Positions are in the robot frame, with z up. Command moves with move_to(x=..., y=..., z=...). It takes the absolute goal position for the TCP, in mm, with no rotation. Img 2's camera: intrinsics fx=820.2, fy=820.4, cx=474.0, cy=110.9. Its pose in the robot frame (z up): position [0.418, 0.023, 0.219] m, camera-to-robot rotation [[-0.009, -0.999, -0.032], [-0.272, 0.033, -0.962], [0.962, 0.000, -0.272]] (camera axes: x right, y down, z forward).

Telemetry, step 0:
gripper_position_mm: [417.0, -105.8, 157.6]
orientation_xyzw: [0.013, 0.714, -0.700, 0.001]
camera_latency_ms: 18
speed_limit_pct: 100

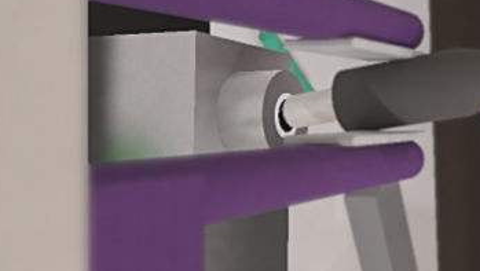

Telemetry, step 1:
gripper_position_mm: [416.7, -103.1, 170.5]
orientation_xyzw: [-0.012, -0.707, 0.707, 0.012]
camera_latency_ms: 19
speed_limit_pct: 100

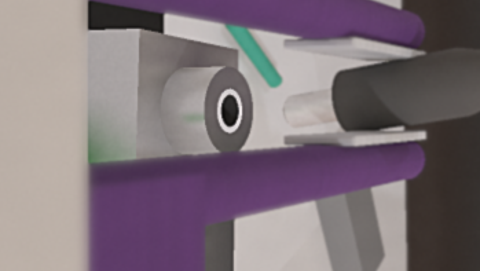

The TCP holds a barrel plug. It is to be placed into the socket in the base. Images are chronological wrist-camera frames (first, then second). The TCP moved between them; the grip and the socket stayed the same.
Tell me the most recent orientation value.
[-0.012, -0.707, 0.707, 0.012]
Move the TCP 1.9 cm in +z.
move_to(x=416.7, y=-103.1, z=189.5)
